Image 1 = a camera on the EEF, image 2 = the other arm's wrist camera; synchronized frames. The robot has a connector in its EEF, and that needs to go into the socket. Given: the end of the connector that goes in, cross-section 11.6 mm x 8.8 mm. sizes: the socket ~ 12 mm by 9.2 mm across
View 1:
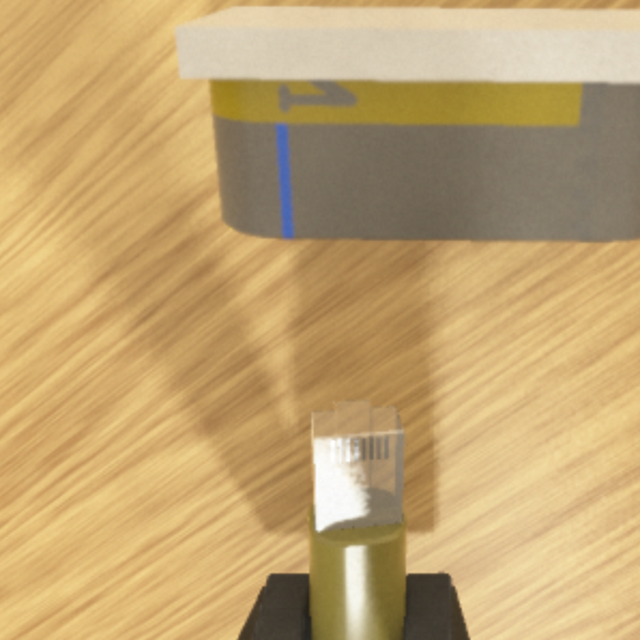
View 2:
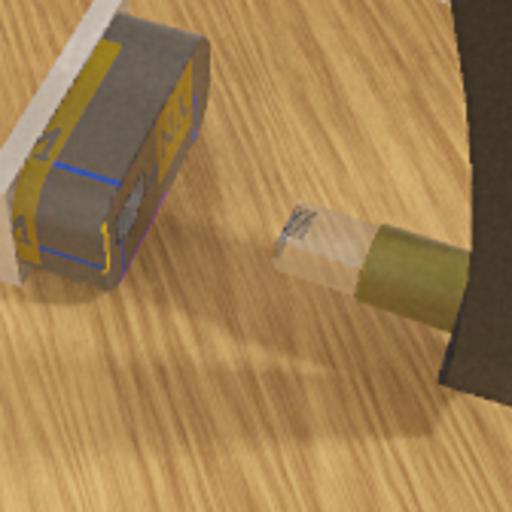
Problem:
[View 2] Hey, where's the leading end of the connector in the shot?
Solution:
(285,233)
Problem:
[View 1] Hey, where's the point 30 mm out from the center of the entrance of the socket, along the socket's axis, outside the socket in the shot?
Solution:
(334,426)
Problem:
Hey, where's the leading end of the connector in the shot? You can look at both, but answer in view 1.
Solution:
(356,420)
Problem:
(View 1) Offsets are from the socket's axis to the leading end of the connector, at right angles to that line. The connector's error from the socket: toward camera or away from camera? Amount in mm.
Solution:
Toward camera, 2.5 mm.
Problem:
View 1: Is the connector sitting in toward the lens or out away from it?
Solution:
in
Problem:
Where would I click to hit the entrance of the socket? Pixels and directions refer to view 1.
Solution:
(326,212)
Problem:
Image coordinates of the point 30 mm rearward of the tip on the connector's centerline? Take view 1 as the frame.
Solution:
(357,595)
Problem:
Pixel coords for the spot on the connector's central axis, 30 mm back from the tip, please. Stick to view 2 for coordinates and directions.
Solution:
(454,289)
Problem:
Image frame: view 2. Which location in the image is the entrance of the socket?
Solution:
(130,208)
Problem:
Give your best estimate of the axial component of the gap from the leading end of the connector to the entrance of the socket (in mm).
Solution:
27.7 mm
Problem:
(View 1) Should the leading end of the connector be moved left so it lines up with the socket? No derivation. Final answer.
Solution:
yes
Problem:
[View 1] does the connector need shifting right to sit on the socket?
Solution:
no
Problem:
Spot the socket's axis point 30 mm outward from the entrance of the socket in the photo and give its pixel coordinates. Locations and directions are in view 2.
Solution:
(290,258)
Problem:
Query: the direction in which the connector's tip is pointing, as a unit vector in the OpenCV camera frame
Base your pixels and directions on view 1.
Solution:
[0.03, -0.91, -0.41]
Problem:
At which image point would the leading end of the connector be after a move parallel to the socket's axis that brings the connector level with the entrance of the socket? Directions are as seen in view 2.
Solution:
(136,187)
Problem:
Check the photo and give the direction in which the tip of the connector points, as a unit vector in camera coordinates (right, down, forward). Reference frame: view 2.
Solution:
[-0.92, -0.33, 0.23]
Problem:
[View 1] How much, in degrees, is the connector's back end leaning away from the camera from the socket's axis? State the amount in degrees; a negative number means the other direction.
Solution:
0
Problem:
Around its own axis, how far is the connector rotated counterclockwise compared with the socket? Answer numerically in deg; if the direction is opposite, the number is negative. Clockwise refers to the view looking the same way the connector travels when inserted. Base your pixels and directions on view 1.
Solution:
-11
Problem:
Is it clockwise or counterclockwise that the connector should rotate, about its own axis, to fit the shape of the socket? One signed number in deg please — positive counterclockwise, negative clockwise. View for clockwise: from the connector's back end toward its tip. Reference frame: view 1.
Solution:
11
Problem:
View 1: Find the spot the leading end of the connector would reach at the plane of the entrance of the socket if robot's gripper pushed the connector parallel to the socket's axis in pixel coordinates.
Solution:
(351,218)
